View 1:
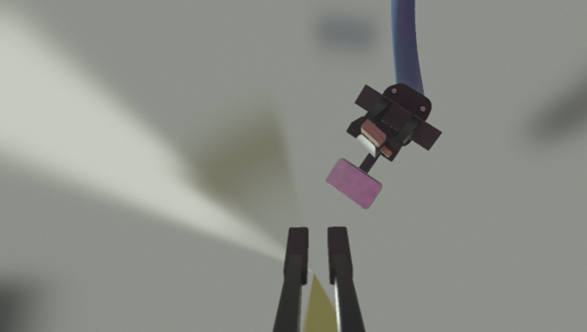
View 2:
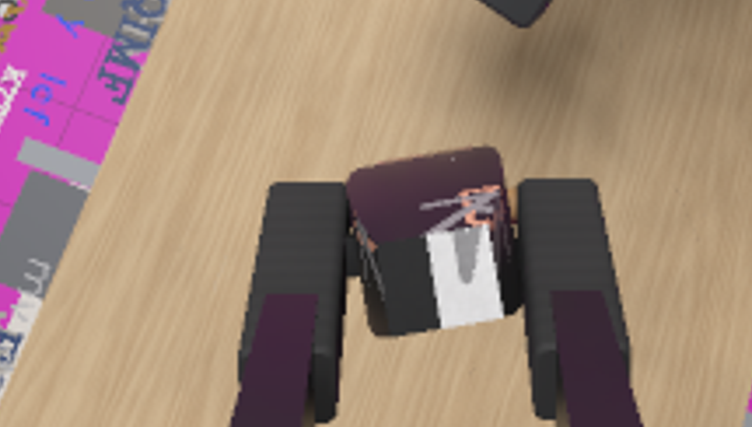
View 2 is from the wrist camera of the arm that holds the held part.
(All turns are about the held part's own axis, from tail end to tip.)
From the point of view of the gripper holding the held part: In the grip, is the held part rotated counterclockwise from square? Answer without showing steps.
Yes
